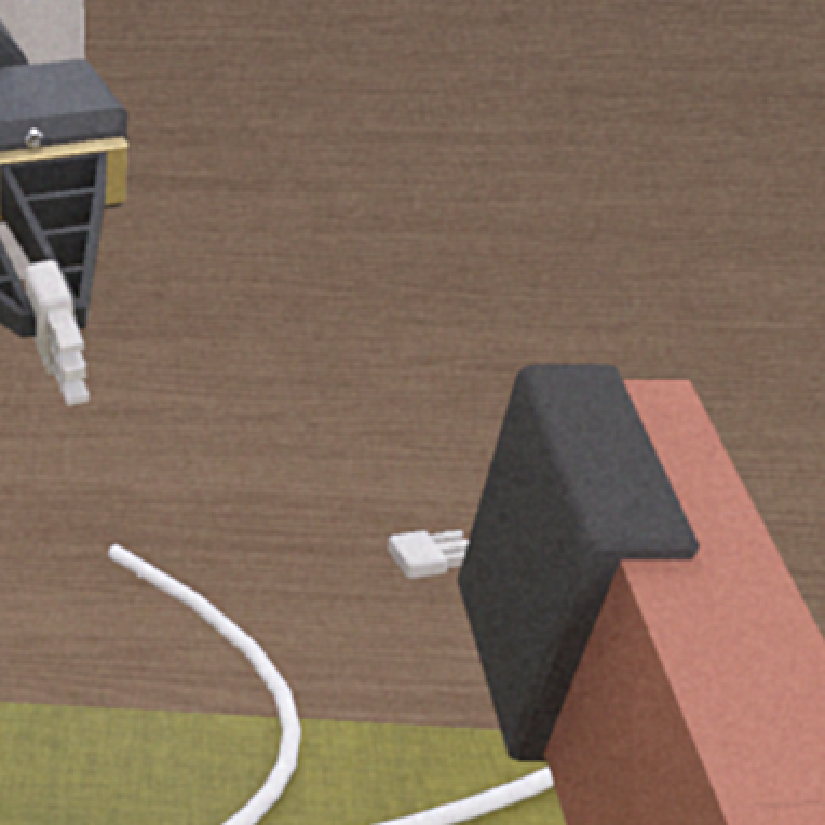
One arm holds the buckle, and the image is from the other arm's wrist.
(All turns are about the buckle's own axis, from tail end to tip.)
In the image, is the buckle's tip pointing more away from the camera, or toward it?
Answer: toward
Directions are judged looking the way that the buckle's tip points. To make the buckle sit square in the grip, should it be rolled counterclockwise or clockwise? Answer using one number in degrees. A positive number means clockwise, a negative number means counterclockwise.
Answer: -6.4
